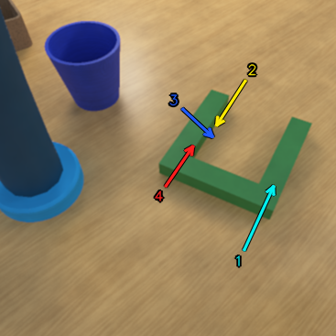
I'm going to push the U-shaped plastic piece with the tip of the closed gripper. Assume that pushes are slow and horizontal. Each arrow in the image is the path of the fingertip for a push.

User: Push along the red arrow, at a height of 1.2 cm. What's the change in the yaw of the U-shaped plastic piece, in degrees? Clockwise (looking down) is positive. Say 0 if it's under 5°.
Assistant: 20
